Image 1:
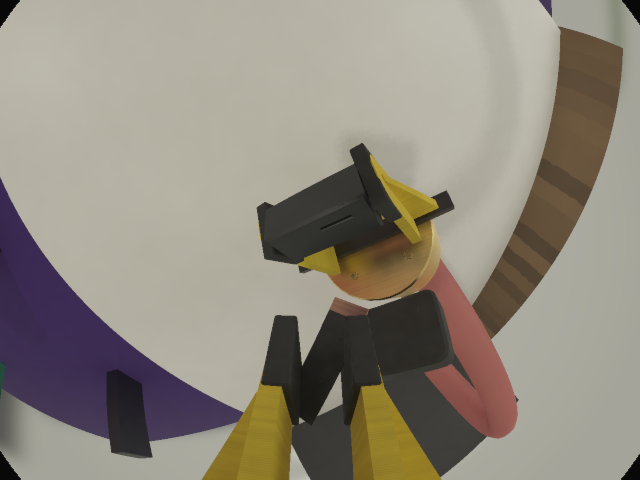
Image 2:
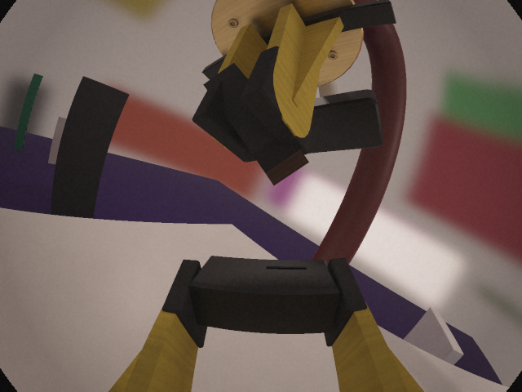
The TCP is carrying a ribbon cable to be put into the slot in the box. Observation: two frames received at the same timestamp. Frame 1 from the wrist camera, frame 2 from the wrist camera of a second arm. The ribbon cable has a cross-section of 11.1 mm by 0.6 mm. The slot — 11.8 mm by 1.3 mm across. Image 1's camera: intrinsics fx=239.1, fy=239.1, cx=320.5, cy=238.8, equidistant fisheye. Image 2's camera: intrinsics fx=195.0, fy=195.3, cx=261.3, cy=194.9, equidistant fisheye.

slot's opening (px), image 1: [335, 223]
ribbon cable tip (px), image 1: [351, 303]
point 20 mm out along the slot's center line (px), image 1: [344, 276]
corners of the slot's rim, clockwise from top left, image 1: [319, 228], [350, 215], [352, 217], [321, 230]
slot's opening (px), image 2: [286, 267]
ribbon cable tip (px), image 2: [291, 174]
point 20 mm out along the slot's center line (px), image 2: [289, 202]
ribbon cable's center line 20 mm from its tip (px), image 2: [248, 113]
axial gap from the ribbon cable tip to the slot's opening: 27.8 mm
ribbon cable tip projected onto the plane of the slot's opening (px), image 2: [287, 270]
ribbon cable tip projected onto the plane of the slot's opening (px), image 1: [338, 225]
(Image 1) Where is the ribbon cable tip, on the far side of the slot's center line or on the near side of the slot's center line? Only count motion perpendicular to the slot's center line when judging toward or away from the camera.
far side
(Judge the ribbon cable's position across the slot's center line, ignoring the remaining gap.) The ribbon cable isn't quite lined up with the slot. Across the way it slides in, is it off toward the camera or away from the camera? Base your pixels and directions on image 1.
away
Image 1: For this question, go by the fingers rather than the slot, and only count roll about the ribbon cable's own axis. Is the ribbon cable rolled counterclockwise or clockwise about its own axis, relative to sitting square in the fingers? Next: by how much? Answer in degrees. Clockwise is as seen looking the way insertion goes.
32° counterclockwise
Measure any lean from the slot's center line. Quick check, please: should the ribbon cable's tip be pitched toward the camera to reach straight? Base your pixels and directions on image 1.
No
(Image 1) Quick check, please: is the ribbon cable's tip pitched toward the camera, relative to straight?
Yes
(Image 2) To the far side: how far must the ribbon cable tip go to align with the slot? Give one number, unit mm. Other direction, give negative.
1.6
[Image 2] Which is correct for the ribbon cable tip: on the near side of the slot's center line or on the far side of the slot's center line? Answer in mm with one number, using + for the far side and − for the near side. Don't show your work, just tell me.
-1.6
